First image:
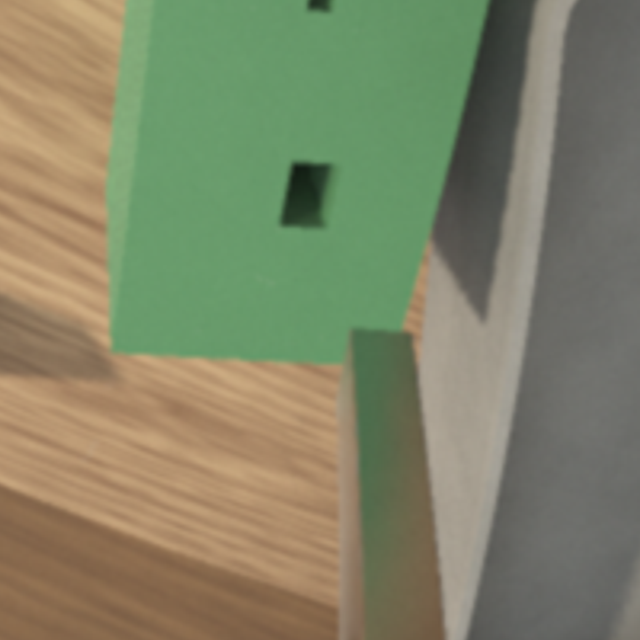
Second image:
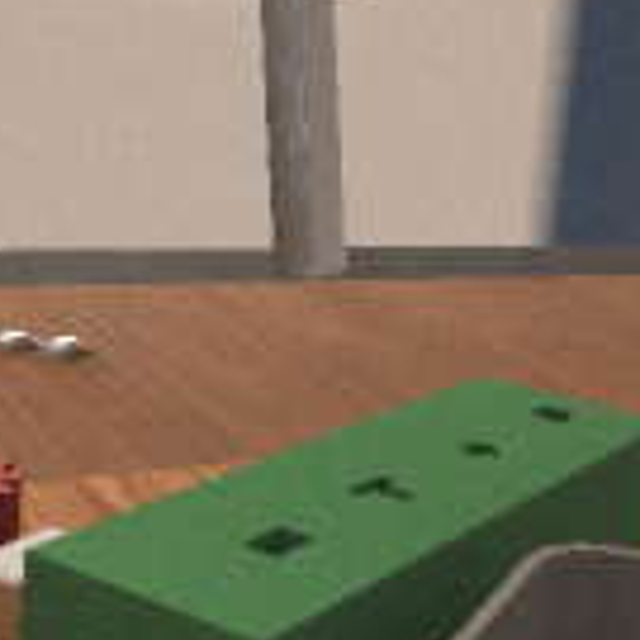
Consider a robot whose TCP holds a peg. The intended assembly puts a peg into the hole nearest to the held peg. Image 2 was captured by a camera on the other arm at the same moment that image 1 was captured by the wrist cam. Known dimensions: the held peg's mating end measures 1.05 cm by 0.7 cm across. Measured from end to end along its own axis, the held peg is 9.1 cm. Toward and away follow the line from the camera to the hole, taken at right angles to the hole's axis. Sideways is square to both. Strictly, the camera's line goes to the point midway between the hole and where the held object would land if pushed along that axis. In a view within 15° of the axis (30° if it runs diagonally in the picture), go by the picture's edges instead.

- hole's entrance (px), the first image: (310, 196)
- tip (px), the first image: (374, 368)
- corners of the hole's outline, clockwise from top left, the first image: (291, 160), (342, 164), (327, 229), (278, 226)
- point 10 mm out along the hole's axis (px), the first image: (322, 234)
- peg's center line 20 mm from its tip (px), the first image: (383, 498)
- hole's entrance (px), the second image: (278, 542)
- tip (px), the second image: (310, 273)
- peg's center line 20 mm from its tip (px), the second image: (304, 143)
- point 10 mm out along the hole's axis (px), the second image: (283, 481)
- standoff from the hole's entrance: 42.7 mm
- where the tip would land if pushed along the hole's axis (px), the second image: (289, 534)
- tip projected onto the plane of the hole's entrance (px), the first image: (310, 171)
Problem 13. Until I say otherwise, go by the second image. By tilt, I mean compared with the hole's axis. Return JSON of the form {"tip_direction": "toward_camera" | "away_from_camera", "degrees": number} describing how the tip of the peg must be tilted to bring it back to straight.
{"tip_direction": "away_from_camera", "degrees": 5}
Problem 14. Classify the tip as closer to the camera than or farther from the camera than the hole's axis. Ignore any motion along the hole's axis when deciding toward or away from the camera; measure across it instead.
farther
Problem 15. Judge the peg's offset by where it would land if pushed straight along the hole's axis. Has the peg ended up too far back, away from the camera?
Yes
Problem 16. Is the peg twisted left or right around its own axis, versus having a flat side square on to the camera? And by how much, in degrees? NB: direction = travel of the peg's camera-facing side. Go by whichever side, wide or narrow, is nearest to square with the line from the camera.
Hard to tell from this view: somewhere between 54° left and 21° left. I'd look again from closer, or from another side.
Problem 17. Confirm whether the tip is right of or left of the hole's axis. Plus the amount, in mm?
1.6 mm right
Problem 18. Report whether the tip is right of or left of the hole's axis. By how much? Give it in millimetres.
1.6 mm right
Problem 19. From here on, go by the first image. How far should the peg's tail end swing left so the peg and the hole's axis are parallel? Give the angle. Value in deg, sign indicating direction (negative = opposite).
-8
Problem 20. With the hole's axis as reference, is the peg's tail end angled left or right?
left
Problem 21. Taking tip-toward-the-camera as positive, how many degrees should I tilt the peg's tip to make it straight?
4 degrees
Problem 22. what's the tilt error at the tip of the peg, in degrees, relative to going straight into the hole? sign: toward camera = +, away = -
-4°
